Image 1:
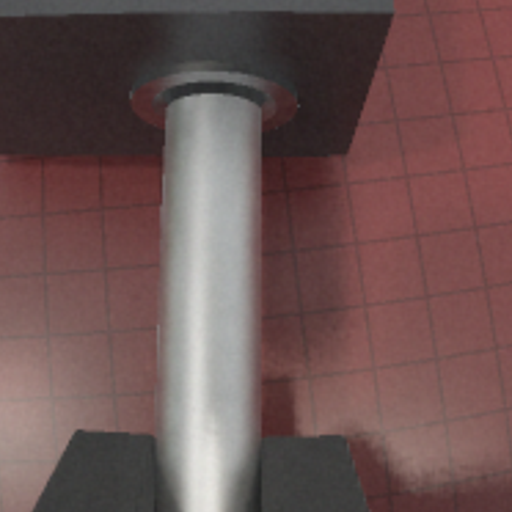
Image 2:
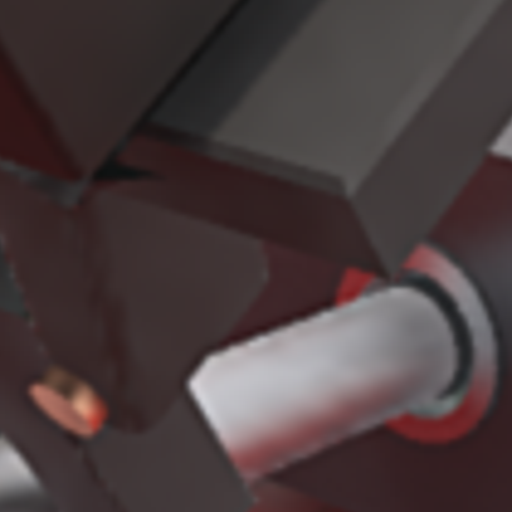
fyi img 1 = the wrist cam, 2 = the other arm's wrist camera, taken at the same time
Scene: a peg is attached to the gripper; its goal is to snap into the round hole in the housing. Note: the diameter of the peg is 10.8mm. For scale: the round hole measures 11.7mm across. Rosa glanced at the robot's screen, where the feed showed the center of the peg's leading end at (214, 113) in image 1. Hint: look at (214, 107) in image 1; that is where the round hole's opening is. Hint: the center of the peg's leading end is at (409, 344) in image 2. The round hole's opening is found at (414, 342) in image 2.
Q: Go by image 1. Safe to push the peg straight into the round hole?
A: Yes. It's lined up and straight, so slide it straight in.
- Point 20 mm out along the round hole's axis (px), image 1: (210, 285)
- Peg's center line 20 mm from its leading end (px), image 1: (210, 291)
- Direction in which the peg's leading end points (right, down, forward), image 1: [0.00, -0.93, 0.36]
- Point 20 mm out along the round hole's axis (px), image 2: (264, 405)
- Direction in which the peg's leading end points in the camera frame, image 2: [0.61, -0.33, 0.72]
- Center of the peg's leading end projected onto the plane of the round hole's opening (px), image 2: (414, 343)
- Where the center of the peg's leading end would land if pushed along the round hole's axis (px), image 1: (214, 107)
